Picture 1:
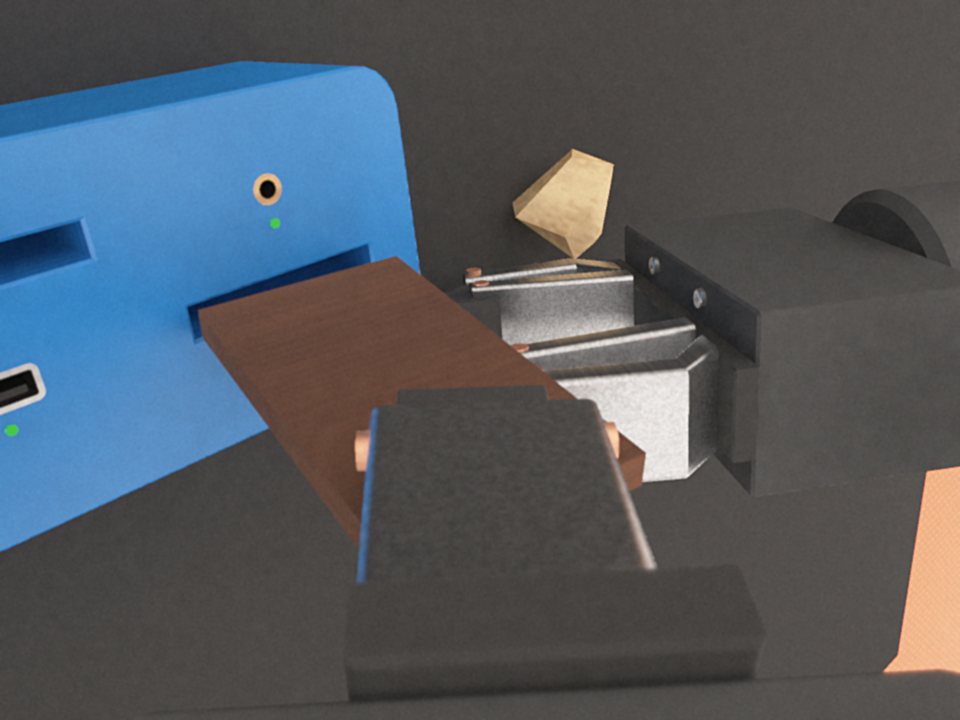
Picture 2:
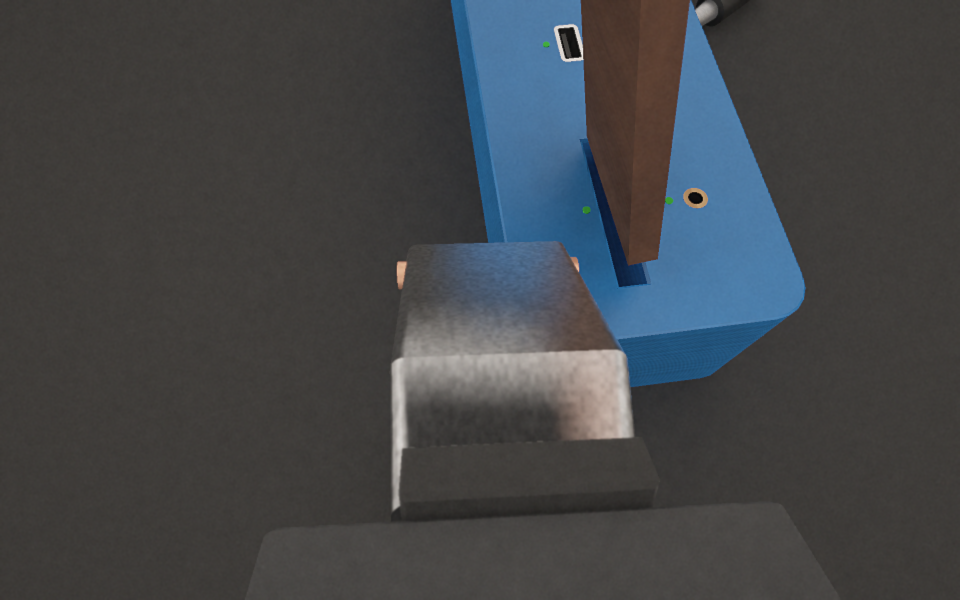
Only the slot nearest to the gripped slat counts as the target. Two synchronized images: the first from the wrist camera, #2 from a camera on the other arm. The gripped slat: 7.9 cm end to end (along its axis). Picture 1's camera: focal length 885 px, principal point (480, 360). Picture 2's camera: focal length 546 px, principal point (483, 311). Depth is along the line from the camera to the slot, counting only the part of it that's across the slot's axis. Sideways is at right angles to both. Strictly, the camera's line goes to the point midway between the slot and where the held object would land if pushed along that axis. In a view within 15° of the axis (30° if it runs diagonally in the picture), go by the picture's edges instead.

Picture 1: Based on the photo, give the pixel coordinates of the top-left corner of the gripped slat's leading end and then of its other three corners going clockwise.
(197, 309), (396, 255), (397, 282), (203, 338)
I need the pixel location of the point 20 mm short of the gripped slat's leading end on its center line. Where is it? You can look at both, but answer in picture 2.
(620, 127)
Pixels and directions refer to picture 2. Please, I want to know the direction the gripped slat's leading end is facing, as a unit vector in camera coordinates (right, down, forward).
[0.19, 0.51, 0.84]
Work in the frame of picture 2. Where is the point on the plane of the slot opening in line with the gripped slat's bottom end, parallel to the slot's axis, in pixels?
(613, 207)
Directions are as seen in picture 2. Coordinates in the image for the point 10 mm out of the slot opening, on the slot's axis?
(622, 183)
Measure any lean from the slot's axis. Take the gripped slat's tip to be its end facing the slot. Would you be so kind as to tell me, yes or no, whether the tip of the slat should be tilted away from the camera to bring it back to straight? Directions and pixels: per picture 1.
No
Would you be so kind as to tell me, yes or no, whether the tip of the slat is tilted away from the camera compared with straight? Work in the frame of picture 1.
Yes
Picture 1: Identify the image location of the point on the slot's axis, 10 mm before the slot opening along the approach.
(314, 299)
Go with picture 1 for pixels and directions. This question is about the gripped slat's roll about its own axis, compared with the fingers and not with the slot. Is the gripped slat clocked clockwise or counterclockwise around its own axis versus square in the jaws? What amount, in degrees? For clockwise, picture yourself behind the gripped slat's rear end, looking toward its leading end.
0.0°
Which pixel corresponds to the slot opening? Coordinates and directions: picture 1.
(288, 289)
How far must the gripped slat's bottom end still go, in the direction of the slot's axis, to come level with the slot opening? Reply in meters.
0.0061 m
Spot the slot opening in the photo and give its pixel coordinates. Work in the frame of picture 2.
(613, 207)
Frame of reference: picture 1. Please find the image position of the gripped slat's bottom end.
(303, 295)
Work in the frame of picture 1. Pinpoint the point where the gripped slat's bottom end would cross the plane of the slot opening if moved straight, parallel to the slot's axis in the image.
(288, 289)
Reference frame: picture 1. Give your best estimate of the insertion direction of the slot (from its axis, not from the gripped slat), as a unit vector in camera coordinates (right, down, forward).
[-0.67, -0.26, 0.70]
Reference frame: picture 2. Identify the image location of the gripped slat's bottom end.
(619, 192)
